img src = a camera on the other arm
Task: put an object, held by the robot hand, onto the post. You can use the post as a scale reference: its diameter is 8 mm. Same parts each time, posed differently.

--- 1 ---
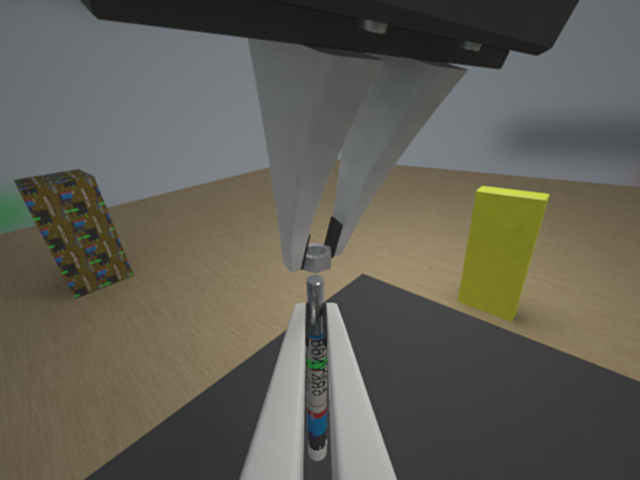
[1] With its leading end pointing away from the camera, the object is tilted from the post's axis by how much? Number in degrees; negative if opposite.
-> 0
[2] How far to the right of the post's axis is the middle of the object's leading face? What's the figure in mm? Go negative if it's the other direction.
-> 0.0
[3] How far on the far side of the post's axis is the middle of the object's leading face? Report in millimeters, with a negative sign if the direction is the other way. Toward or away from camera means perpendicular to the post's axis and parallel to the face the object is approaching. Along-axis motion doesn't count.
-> 0.0
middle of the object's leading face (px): [315, 264]
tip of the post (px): [315, 279]
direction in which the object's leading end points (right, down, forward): [0.01, 0.91, 0.42]
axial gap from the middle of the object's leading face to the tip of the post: 7.1 mm

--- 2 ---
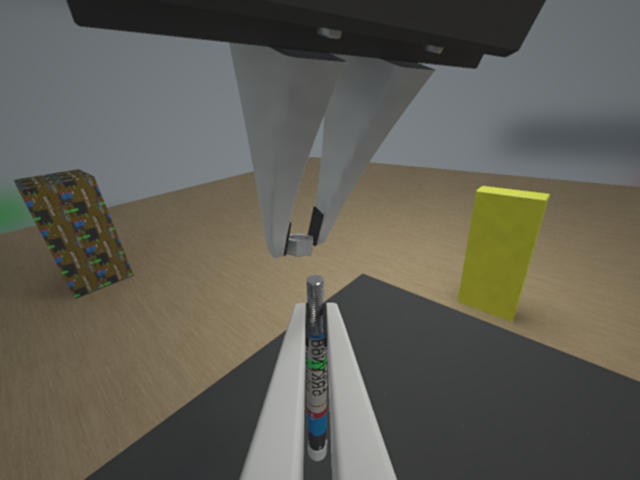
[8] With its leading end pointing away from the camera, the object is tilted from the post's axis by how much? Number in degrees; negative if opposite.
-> -11
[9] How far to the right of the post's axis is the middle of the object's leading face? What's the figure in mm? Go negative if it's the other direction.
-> -7.4
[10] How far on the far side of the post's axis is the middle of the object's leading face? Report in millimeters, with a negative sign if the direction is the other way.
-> 8.4
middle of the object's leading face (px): [297, 252]
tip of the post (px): [315, 279]
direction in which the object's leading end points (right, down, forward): [-0.06, 0.97, 0.24]
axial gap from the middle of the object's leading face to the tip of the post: 9.1 mm
